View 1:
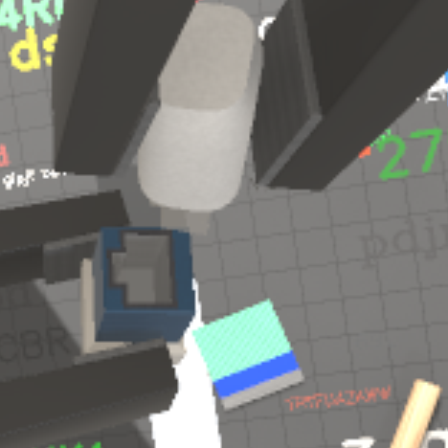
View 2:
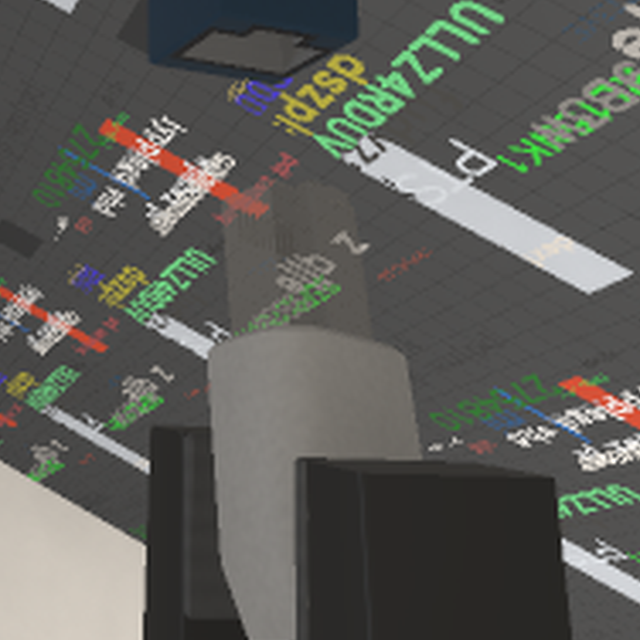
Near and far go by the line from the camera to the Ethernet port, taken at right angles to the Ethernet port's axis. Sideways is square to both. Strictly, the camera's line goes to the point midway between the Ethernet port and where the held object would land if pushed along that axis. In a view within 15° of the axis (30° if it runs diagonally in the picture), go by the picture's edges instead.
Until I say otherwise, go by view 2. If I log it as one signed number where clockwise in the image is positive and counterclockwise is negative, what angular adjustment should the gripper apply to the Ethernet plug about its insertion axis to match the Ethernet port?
-13.2°
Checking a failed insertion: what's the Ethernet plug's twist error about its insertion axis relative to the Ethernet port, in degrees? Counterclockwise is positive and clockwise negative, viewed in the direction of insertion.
-13.2°
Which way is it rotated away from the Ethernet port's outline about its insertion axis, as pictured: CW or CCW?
CW
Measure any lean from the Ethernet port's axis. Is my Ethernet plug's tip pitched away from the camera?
Yes.
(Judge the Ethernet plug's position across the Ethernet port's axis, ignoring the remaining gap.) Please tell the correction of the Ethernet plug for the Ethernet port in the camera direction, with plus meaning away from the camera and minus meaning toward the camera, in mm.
-7 mm
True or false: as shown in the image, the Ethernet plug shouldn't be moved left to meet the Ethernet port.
False
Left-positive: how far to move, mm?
3 mm
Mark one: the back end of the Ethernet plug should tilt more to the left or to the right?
left
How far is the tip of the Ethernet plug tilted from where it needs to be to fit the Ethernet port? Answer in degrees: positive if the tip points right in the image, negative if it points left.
-2.8°
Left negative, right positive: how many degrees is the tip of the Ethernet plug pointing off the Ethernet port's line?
-2.8°
